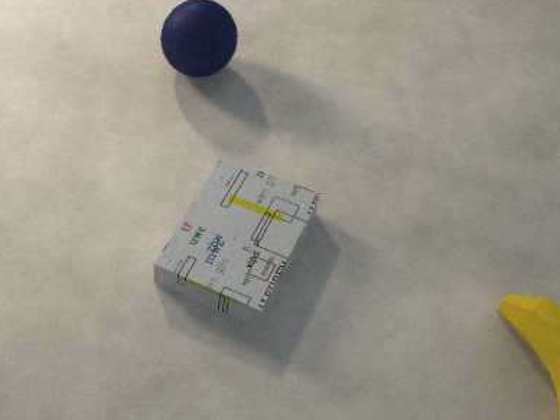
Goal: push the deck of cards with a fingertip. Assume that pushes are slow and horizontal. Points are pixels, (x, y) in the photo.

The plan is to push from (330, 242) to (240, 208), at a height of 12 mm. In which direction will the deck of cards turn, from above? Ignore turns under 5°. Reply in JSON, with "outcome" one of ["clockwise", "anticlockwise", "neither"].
{"outcome": "anticlockwise"}
